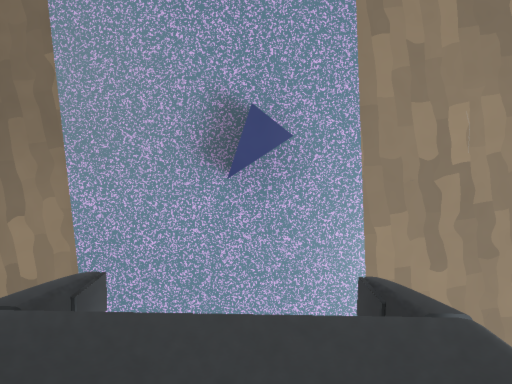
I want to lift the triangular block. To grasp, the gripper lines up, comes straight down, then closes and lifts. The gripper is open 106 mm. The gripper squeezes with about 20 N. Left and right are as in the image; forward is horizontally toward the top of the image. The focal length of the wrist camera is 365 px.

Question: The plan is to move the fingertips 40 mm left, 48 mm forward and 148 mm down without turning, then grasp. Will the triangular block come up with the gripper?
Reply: No.
